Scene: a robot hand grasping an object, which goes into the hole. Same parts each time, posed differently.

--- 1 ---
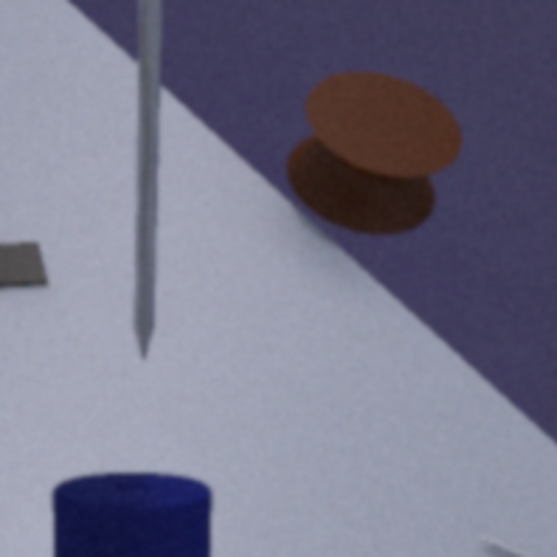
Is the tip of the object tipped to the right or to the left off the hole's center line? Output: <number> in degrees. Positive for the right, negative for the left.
-1
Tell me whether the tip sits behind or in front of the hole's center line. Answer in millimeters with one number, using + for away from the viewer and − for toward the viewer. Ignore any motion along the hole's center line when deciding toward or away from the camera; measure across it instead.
0.0
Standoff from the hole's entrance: 12.1 mm

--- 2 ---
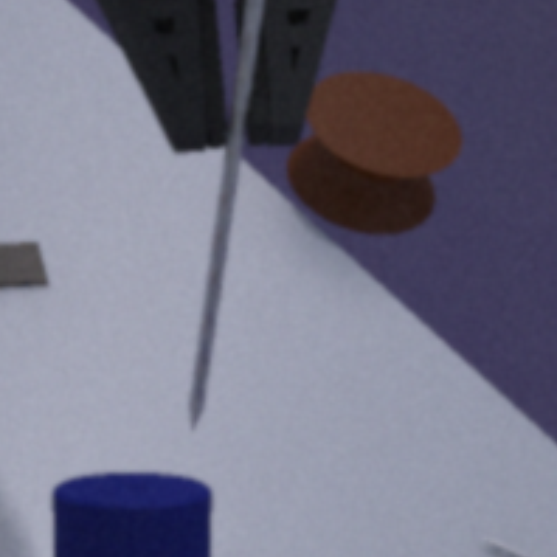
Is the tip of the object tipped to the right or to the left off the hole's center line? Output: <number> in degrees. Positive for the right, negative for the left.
-7
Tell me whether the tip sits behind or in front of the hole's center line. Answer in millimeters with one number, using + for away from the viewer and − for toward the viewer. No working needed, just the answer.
33.7
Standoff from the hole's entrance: 0.2 mm
